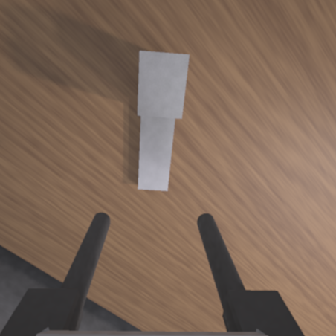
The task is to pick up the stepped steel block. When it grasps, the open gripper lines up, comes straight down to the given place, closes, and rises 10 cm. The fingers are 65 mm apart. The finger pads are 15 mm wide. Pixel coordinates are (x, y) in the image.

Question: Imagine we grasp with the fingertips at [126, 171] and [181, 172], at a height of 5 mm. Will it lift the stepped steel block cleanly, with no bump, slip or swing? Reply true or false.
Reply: false
